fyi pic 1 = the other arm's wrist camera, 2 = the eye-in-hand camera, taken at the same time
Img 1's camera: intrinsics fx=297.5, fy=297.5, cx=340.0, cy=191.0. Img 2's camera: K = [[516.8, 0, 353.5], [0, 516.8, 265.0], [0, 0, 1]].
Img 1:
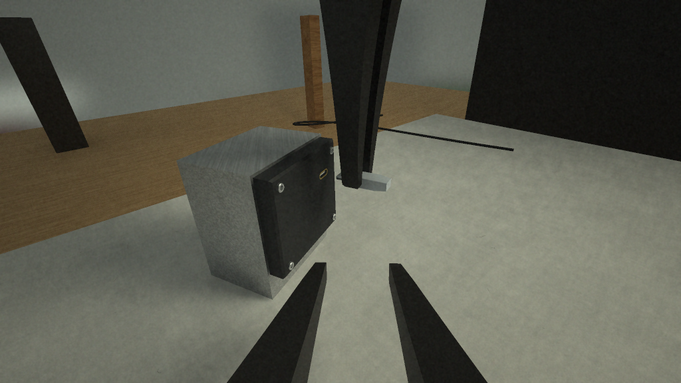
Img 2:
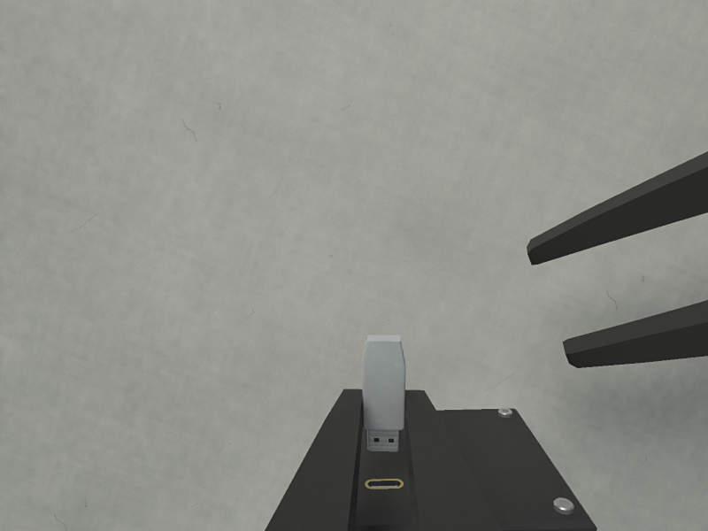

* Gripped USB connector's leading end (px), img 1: [339, 175]
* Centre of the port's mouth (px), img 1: [323, 173]
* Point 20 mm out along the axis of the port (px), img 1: [354, 179]
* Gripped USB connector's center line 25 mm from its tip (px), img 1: [380, 183]
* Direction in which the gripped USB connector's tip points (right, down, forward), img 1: [-0.90, -0.19, 0.40]
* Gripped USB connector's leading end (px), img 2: [383, 449]
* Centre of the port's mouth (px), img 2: [384, 484]
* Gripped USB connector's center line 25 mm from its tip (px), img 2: [383, 355]
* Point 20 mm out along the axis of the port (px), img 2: [383, 412]
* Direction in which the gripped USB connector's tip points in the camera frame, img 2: [0.01, 0.98, 0.19]
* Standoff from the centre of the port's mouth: 10.2 mm
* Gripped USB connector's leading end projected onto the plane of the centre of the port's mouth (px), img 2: [384, 485]
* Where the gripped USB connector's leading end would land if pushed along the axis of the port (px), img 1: [323, 172]
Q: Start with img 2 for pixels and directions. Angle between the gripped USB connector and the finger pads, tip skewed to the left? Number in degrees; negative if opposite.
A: 0.0
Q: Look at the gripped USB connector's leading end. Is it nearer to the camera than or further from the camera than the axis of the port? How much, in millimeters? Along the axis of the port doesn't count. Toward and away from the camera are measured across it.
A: Nearer, 0.8 mm
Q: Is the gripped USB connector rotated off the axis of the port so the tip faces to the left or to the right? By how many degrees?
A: Left, 0.7 deg
